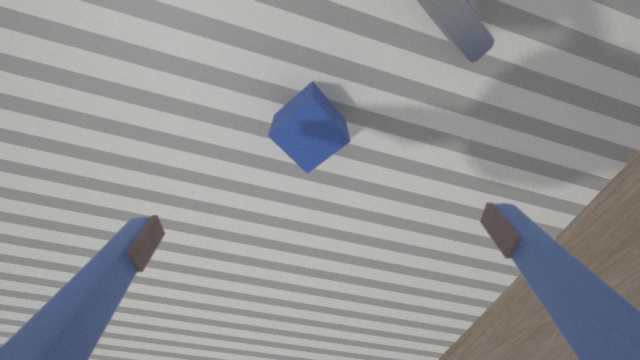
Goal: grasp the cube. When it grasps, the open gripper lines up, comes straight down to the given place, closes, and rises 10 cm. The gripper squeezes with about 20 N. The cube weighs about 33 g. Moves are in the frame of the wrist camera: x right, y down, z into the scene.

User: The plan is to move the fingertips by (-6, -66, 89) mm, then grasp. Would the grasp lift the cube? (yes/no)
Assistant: no

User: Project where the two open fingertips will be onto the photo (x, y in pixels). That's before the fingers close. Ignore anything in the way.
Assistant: (229, 90) and (390, 83)

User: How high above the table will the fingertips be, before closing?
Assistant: 9 mm

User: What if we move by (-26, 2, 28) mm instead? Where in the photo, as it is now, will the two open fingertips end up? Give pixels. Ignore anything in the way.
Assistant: (133, 218) and (378, 209)

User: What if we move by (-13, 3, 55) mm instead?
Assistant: (194, 213) and (393, 206)

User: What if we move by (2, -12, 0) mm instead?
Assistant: (169, 183) and (489, 171)

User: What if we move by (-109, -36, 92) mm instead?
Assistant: (60, 141) and (218, 135)

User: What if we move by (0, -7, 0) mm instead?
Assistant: (162, 198) and (482, 186)
